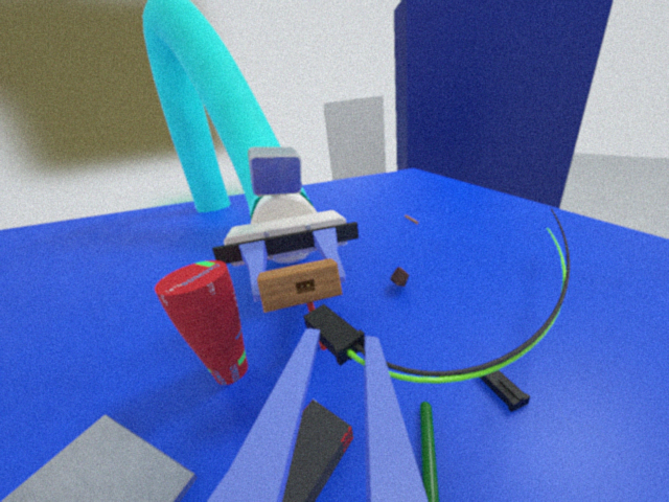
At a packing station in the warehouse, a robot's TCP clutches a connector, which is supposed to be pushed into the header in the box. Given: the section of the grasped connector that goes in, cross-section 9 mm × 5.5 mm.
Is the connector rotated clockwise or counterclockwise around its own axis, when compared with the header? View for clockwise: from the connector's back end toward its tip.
Counterclockwise

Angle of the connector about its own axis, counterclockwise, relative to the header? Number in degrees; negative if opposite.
6.9

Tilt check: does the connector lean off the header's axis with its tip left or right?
Left

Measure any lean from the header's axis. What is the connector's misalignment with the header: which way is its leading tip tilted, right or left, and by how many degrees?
Left, 20.3 degrees

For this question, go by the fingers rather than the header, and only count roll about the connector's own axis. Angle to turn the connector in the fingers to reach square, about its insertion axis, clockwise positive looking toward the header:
+16.1°

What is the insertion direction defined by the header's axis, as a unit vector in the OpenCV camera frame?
[-0.20, -0.12, 0.97]

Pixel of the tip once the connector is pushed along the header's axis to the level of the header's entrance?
[306, 291]

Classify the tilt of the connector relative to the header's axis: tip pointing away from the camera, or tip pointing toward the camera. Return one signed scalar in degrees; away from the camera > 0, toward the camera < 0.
-20.0

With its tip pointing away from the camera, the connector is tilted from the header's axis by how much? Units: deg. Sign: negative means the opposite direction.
-20.0

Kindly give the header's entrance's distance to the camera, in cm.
12.4 cm

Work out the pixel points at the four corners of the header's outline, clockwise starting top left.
[295, 283], [314, 278], [316, 290], [297, 294]

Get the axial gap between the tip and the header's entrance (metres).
0.0316 m

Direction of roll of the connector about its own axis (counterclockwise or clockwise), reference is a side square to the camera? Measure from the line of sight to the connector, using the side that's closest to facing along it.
Clockwise

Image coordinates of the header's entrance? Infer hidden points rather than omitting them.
[305, 286]

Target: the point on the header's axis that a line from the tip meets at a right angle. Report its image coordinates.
[313, 309]

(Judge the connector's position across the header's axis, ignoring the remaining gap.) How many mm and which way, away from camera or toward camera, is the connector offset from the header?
2.1 mm away from the camera.

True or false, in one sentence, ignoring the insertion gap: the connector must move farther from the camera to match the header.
False, it must not move farther from the camera.

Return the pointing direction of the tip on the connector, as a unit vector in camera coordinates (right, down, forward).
[-0.60, -0.29, 0.75]

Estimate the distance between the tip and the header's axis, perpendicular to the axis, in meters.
0.0022 m
